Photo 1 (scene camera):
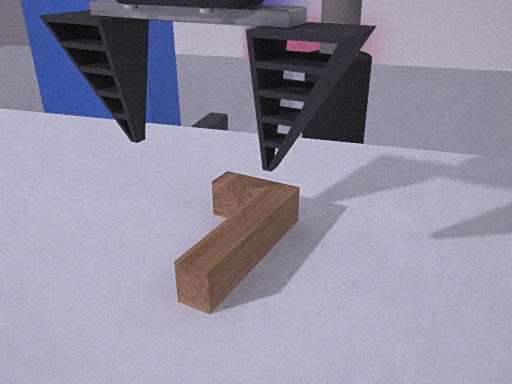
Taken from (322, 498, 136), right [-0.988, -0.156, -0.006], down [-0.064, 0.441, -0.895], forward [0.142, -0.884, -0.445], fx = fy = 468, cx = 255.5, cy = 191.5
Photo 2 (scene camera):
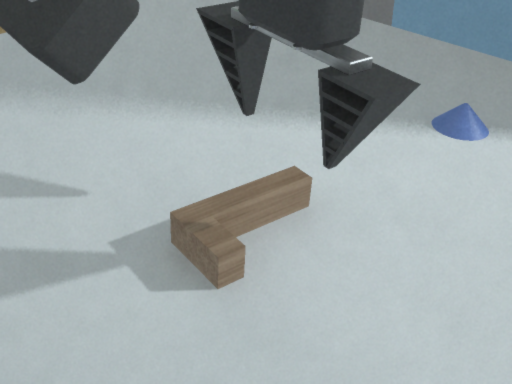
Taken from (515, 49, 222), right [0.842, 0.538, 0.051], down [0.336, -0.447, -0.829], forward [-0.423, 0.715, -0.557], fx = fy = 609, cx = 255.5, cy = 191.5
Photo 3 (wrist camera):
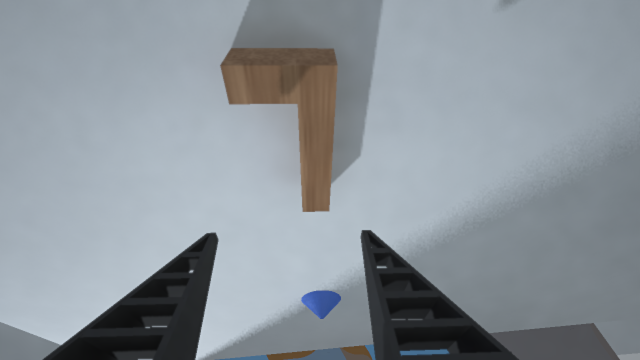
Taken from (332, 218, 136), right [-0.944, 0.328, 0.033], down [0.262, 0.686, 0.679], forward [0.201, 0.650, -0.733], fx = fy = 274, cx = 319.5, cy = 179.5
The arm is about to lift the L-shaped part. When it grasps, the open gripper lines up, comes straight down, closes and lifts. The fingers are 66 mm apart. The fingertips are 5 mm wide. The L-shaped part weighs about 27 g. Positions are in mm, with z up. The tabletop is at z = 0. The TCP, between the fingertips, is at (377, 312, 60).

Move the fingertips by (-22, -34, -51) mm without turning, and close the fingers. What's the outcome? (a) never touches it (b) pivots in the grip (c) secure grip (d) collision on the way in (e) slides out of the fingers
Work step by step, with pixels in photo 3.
Open fingertips: (241, 103) and (373, 103)
Their height above the table: 9 mm
Way in: clear.
The fingers overlap it by 13 mm from their tips.
Width at the pads: 16 mm
Once gripped, the pads press on it head-on.
Weight: about 27 g
Center of mass: (304, 127), 14 mm horizontally from the middle of where it's gripped
The pads can hold that.
Answer: c
